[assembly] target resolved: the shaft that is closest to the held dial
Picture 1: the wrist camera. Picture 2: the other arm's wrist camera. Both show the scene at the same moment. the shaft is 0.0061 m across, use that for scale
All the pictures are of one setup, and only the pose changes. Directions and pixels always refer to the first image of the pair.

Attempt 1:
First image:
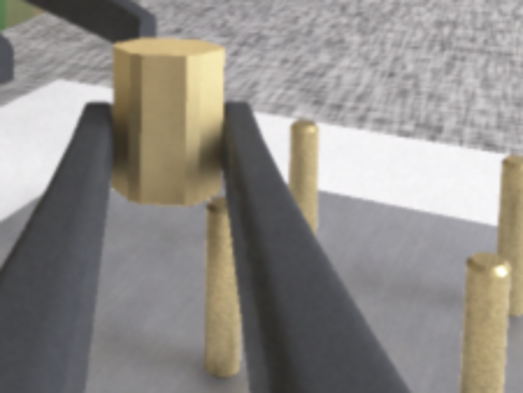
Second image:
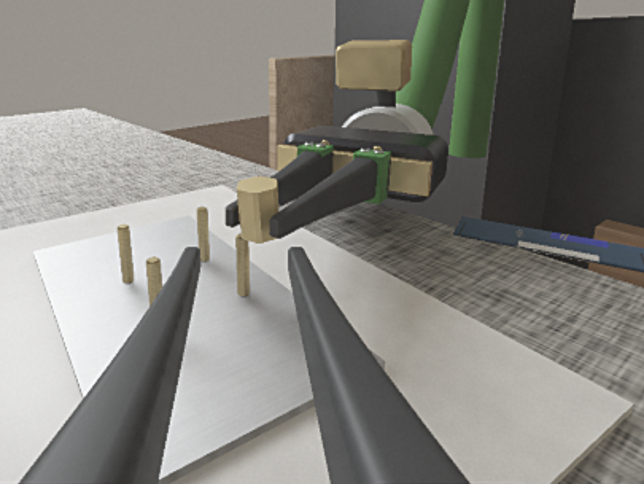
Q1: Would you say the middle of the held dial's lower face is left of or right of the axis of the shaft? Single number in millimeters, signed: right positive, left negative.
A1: -9.4
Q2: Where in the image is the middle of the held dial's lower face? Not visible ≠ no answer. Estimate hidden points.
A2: (166, 189)
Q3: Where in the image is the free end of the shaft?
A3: (224, 201)

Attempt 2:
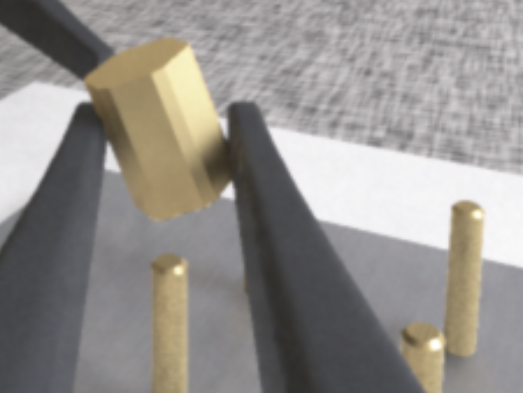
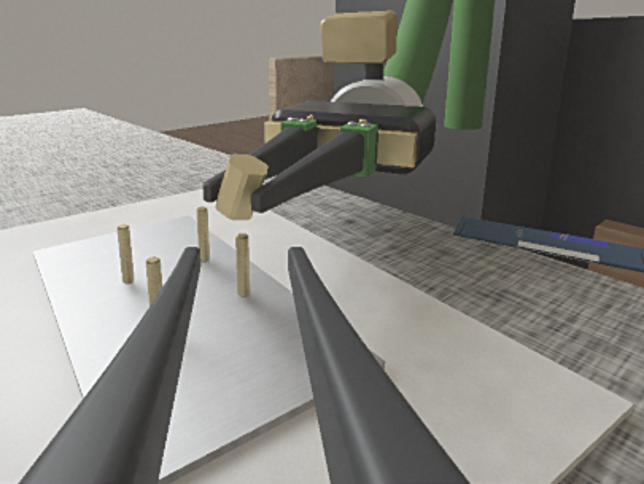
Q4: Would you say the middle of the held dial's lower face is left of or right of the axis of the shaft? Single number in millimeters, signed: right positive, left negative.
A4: 2.9
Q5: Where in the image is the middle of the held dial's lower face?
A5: (187, 189)
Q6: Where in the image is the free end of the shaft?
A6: (169, 260)

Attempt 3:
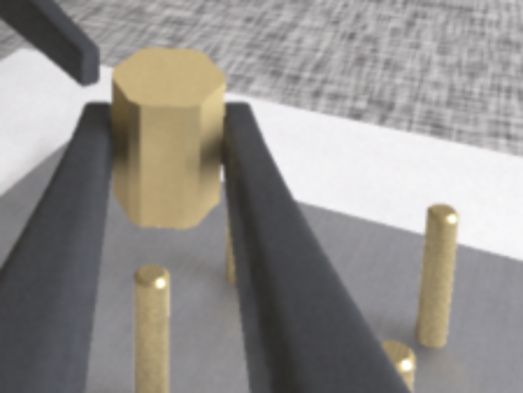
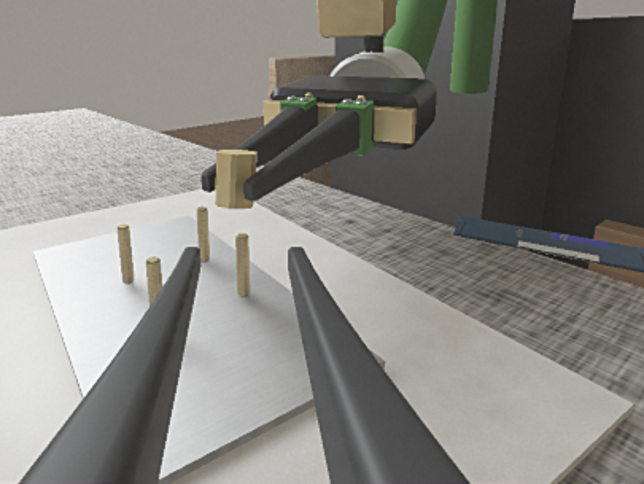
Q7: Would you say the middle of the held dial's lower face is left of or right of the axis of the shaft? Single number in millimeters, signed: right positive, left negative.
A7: 2.5
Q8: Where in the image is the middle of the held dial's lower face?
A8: (166, 194)
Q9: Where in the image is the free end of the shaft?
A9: (151, 272)
